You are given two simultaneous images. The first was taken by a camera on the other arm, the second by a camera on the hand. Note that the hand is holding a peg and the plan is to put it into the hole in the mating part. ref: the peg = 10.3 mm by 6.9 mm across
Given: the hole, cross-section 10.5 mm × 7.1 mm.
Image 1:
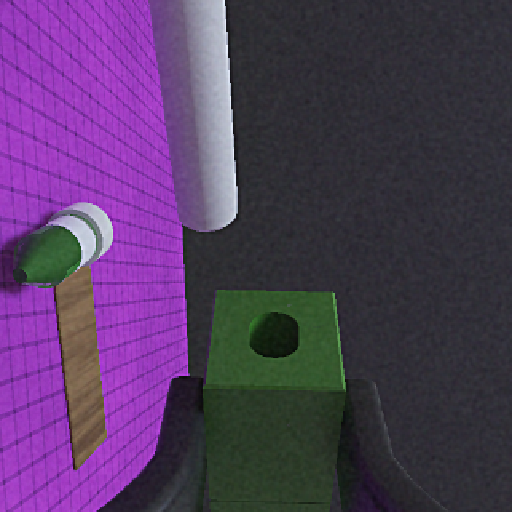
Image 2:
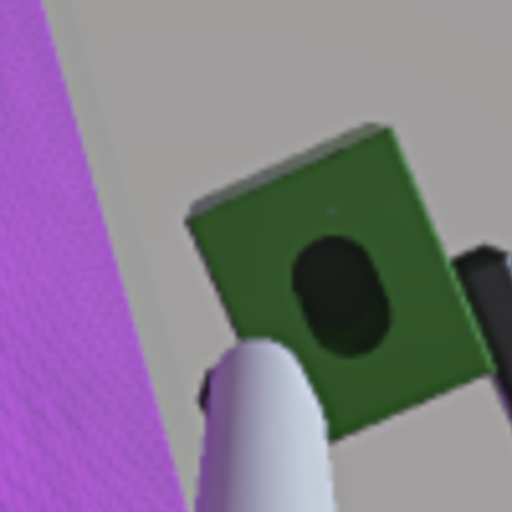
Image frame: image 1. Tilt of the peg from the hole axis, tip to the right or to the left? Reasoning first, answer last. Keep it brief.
Tip at (208, 211)
20 mm back along its center line: (190, 30)
If it were straight, that would be at (200, 26)
The difference has a component of 8.9 px to the left
At about 10.25 px/mm, that's 8.9 / 10.25 = 0.9 mm
Its back end leans asin(0.9 / 20) = 3° that way, so its tip points to the right
Final answer: Right
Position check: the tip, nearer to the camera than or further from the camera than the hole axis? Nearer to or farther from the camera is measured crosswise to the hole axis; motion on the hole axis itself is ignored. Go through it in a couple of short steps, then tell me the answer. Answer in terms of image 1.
Tip at (208, 211), hole at (274, 334)
Gap along the axis ≈ 20.8 mm
Pushed straight in, it lands at (214, 346)
Its miss has a component of 11.7 px nearer to the camera
Scale that way ≈ 4.5 px/mm
Offset = 11.7 / 4.5 = 2.6 mm
Final answer: Nearer
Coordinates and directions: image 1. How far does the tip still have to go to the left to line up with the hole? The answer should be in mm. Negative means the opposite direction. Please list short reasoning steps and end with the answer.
Tip at (208, 211), hole at (274, 334)
Gap along the axis ≈ 20.8 mm
Pushed straight in, it lands at (214, 346)
Its miss has a component of 59.9 px to the left
Scale that way ≈ 7.07 px/mm
Offset = 59.9 / 7.07 = 8.5 mm
Final answer: -8.5
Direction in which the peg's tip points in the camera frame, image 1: [0.04, 0.71, 0.70]
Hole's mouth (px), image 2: (341, 296)
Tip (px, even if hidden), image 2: (267, 404)
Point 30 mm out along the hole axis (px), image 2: (362, 334)
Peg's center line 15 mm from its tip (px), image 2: (267, 450)
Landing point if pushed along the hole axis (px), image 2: (263, 369)
